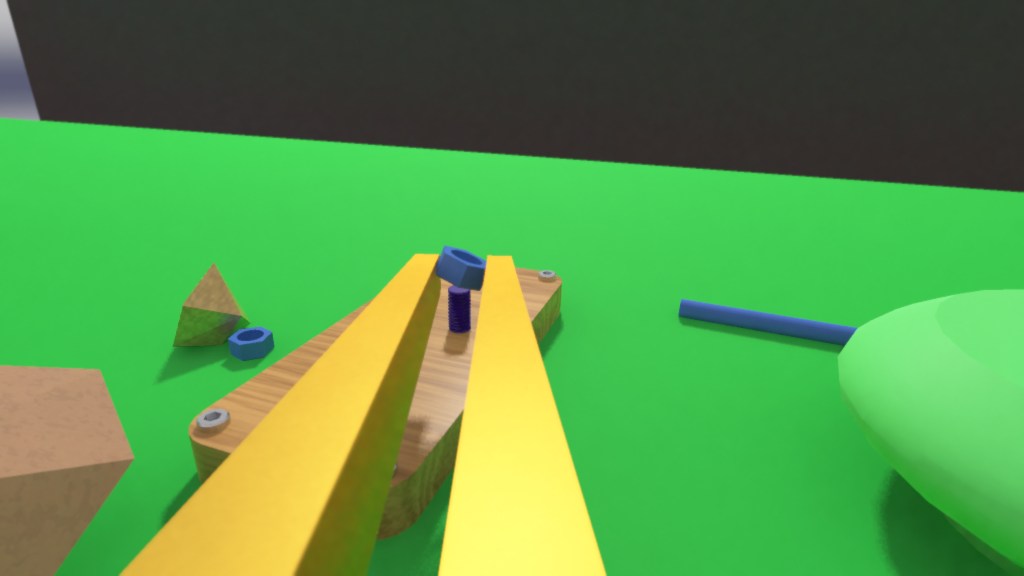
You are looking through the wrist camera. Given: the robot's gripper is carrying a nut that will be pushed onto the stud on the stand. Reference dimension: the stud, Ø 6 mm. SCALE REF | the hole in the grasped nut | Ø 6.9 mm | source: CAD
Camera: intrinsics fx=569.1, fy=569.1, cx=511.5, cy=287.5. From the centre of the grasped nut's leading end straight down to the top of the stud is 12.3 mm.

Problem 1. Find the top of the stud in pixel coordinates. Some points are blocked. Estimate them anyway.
(459, 288)
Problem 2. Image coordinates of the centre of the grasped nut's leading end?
(457, 279)
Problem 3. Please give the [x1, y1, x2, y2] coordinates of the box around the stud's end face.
[447, 284, 470, 292]
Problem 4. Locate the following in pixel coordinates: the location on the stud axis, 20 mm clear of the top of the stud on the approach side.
(458, 211)
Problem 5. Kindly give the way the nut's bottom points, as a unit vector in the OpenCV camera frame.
[-0.39, 0.88, 0.26]
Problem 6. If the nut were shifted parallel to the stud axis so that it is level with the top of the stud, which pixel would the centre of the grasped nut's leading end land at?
(458, 333)
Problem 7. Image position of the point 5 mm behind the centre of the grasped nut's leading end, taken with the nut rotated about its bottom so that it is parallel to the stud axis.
(457, 256)
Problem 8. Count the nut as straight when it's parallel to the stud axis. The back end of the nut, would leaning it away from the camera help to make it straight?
No
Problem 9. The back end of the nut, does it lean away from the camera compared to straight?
Yes
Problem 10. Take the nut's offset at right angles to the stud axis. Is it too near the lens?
Yes
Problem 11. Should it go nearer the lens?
No
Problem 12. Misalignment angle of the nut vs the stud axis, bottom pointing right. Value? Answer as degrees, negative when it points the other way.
-22
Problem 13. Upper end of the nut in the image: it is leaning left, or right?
right
